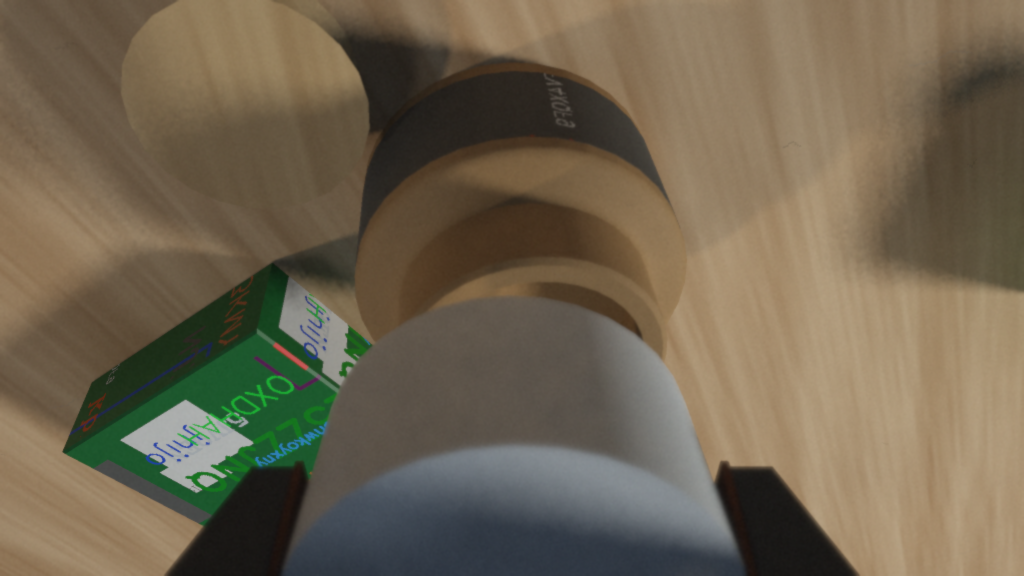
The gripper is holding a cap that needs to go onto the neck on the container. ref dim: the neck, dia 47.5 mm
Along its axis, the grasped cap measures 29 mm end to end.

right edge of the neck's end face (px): (662, 350)
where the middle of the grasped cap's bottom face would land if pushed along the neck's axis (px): (496, 327)
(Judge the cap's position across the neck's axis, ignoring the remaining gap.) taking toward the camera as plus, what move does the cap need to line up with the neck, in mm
-10.5 mm
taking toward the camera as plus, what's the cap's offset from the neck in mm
+10.5 mm
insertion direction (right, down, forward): [-0.09, -0.66, 0.75]
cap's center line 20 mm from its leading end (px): (512, 563)
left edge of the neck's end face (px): (404, 382)
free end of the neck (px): (533, 366)
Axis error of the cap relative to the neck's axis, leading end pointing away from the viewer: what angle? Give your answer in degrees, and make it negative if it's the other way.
13
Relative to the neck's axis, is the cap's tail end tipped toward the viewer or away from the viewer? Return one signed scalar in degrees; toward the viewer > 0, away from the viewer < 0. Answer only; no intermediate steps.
13
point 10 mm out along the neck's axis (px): (540, 410)
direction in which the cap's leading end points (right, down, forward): [-0.02, -0.48, 0.88]
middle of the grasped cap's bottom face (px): (509, 452)
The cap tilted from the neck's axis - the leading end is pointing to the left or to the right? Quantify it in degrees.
right, 2°
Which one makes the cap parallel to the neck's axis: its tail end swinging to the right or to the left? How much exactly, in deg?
right, 2°
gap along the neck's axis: 25.4 mm
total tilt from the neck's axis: 13°
